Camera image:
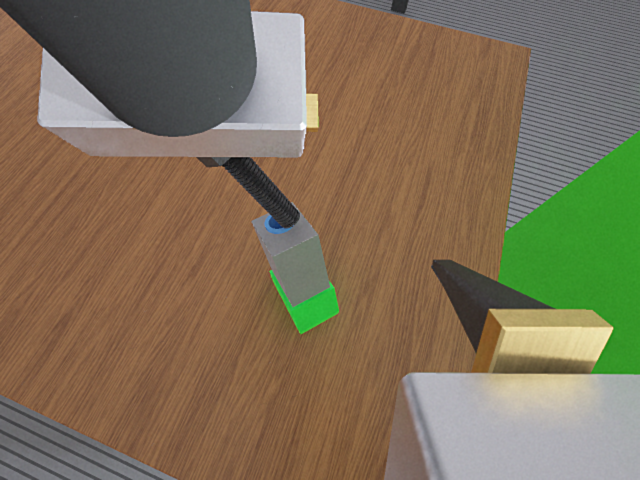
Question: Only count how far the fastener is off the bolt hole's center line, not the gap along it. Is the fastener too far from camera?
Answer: No

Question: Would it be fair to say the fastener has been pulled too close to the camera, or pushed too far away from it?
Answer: pulled

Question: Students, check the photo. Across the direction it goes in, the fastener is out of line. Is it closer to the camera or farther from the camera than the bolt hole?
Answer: Closer

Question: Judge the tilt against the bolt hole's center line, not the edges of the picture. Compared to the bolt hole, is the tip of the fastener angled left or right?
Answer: Right.

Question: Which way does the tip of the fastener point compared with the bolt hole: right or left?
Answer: Right

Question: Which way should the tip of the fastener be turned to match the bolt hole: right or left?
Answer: Left

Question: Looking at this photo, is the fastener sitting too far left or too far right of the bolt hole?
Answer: It's sitting too far right.
